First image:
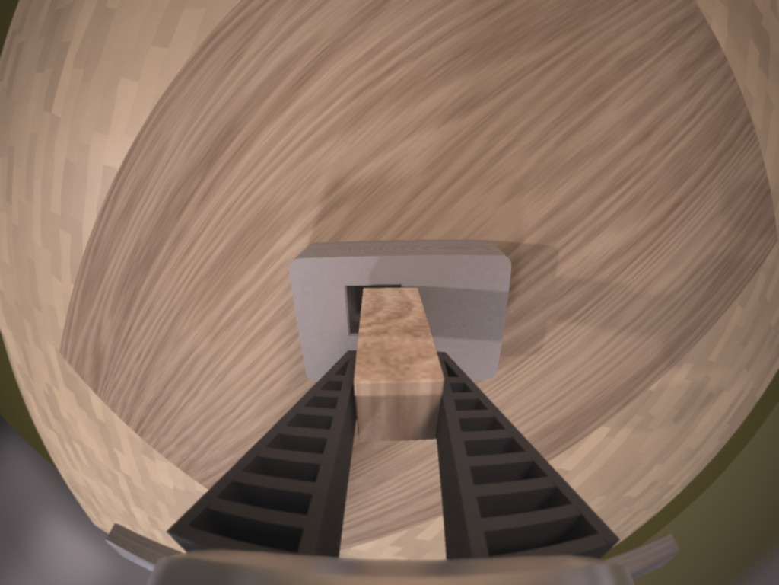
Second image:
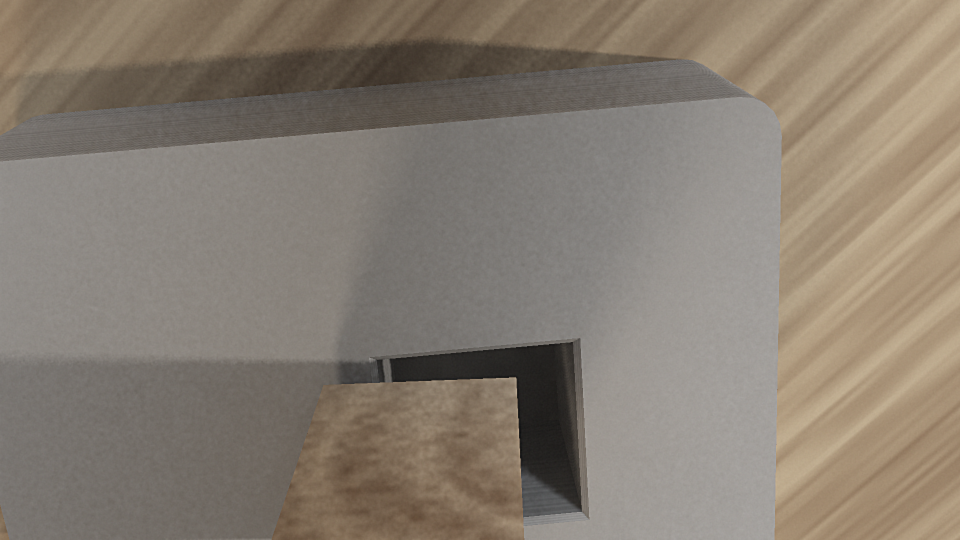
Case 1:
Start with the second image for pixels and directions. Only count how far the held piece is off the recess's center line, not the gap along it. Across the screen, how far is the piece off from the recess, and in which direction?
7.6 mm to the left
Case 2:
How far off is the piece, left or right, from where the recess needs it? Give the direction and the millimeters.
7.6 mm left
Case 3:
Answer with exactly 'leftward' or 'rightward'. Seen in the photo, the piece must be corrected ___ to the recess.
rightward
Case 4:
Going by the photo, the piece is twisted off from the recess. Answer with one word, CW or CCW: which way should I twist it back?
CCW
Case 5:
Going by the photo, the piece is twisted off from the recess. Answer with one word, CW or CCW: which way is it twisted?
CW
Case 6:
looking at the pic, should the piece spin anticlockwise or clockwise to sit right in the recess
anticlockwise
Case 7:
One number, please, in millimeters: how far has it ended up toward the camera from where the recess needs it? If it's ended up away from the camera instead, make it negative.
-1.2 mm
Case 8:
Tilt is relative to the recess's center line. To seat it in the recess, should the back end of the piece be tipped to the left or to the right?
right
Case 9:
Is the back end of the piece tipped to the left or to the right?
left
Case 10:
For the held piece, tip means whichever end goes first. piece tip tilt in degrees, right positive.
3
